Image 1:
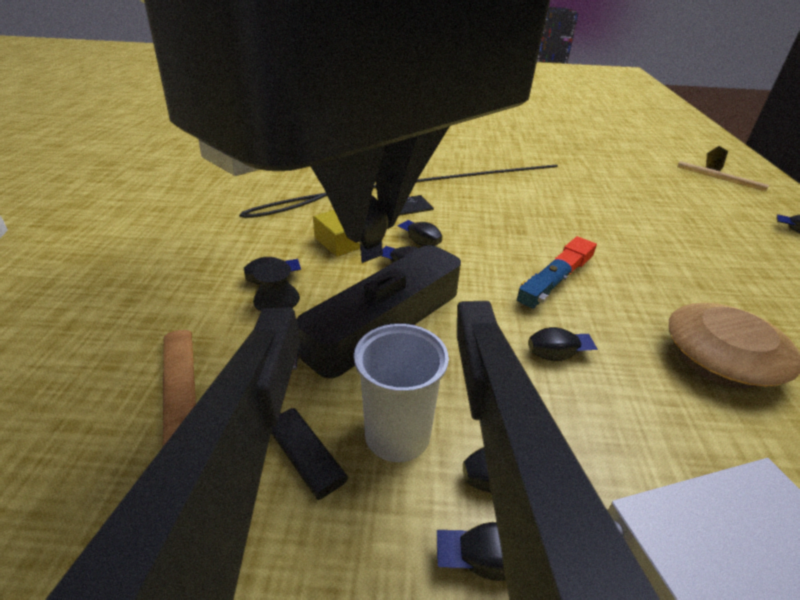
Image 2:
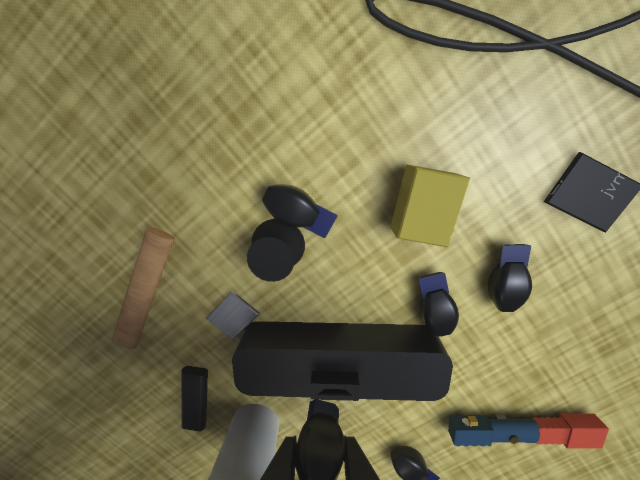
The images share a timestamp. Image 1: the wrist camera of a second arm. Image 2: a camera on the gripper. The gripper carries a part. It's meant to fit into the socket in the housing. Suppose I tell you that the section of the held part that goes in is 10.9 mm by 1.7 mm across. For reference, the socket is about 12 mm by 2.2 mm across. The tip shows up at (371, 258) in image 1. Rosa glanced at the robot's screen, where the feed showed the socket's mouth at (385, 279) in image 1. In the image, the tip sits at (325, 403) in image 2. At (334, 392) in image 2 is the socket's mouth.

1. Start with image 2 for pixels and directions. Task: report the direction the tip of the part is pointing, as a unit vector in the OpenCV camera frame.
[0.10, -0.30, 0.95]
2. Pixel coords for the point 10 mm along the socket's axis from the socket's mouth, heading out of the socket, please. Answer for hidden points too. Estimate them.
(335, 413)
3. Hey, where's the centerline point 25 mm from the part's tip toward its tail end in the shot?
(317, 473)
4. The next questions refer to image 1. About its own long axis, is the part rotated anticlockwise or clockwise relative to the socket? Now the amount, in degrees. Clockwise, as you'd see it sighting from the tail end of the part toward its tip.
Clockwise, 13°
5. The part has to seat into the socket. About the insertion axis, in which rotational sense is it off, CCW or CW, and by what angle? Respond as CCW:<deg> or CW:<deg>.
CW:13
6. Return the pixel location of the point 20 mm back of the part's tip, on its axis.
(368, 218)
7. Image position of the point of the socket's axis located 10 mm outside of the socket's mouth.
(385, 261)
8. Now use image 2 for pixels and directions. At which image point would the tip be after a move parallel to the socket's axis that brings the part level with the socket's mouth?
(325, 381)
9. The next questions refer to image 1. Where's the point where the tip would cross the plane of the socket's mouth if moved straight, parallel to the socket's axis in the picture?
(371, 278)
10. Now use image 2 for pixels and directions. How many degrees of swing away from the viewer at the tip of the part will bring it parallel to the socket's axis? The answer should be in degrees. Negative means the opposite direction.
-1
